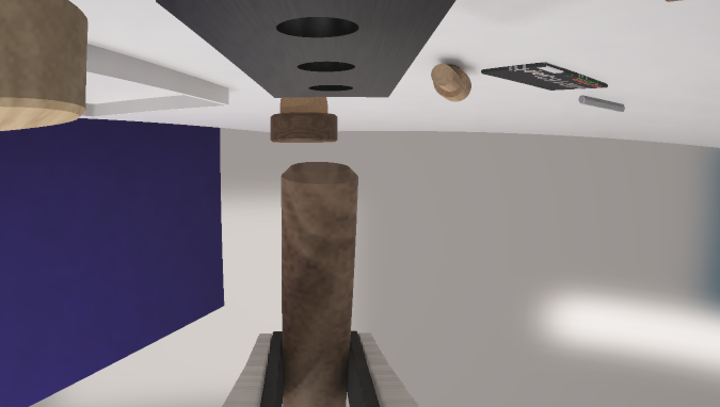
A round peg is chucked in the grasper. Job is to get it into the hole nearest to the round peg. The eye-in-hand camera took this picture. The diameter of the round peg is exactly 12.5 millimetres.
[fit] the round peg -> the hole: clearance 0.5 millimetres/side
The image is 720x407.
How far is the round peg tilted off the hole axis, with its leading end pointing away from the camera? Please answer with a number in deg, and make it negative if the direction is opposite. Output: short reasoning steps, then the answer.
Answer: If it were straight, the round peg would be seen about 91° from end-on
It's seen about 101° from end-on
Its tail end leans 101 - 91 = 10° away from the camera, so its leading end points towards the camera
Answer: -10

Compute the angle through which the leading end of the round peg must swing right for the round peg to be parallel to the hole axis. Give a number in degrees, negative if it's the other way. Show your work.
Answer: Leading end at [320, 167]
30 mm back along its center line: [316, 330]
If it were straight, that would be at [319, 343]
The difference has a component of 3.3 px left
At about 5.64 px/mm, that's 3.3 / 5.64 = 0.6 mm
Its tail end leans asin(0.6 / 30) = 1° that way, so its leading end points right
Answer: -1

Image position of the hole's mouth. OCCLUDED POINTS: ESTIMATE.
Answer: [317, 28]

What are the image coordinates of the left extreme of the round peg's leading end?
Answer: [290, 166]

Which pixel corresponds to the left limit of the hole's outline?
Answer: [276, 28]

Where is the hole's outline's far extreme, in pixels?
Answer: [317, 37]

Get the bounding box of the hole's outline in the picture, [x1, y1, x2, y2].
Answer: [276, 16, 358, 37]

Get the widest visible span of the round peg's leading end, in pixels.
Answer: 59 px

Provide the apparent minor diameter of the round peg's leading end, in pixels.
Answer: 11 px

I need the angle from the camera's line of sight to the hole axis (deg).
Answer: 75°

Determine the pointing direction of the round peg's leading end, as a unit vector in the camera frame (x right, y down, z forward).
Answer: [0.01, -0.94, -0.34]

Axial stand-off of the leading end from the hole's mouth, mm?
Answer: 23.1 mm

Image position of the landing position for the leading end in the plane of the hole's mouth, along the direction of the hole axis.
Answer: [319, 27]

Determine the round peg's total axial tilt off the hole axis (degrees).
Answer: 10°
